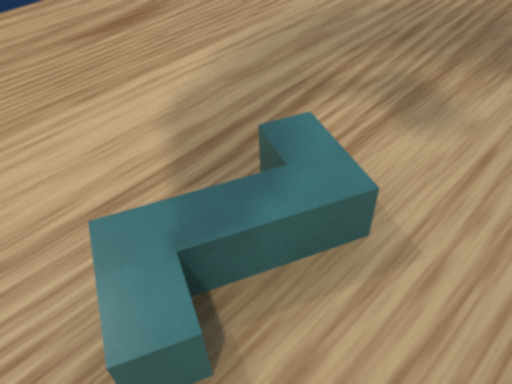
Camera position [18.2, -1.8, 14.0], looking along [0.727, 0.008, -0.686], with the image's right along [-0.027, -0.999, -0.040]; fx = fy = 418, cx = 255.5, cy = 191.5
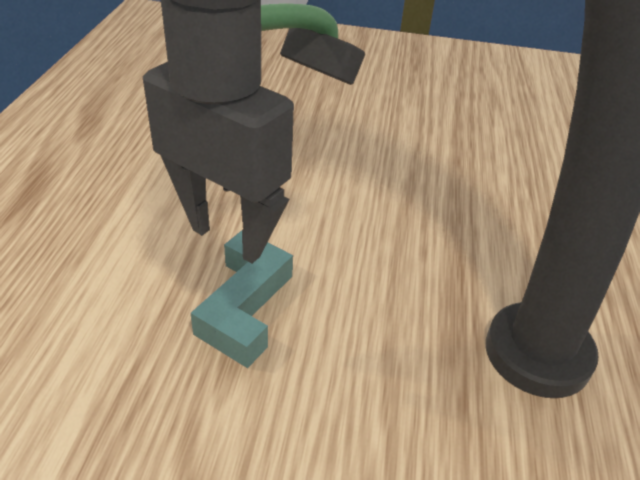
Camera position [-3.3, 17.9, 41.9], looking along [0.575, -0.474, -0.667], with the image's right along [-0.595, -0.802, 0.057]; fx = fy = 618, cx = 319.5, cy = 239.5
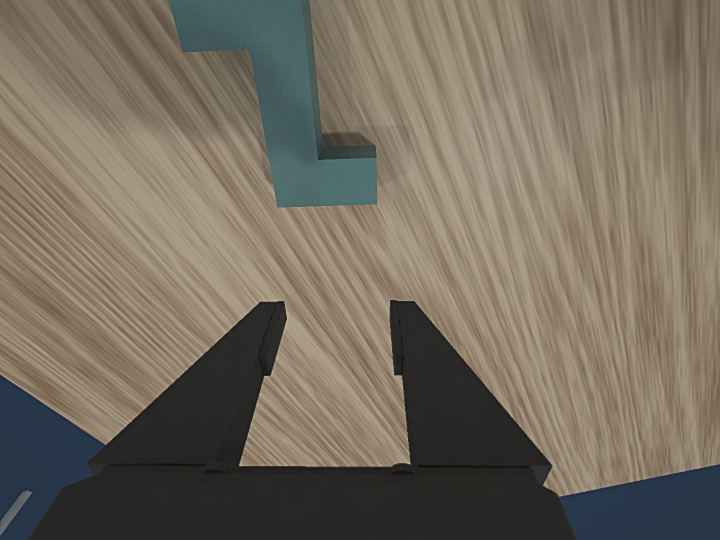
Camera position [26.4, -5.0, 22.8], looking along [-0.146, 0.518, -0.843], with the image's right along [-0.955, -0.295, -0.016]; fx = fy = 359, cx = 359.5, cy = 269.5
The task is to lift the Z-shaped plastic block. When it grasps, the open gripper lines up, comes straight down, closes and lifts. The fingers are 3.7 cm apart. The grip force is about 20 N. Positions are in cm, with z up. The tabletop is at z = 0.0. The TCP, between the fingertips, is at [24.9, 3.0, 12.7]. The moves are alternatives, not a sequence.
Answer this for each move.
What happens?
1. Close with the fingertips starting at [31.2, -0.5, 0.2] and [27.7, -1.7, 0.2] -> It's held firmly, and lifts cleanly.
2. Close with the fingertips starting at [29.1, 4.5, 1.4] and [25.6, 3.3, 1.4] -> A finger hits the Z-shaped plastic block on the way in.
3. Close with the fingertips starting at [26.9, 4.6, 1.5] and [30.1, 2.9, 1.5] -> It slips out as the fingers close.
